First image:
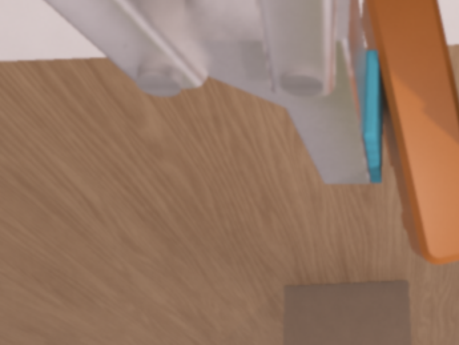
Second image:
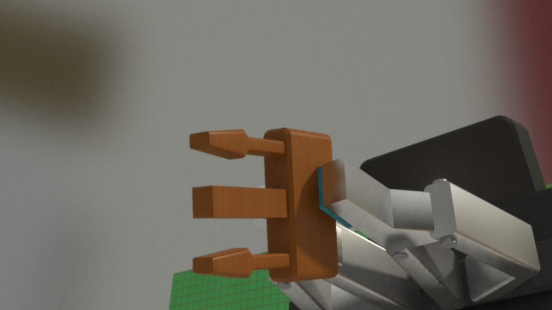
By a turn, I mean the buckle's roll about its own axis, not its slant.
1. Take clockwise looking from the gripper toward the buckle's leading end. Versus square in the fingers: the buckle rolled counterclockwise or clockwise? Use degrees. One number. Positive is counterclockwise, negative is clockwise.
12
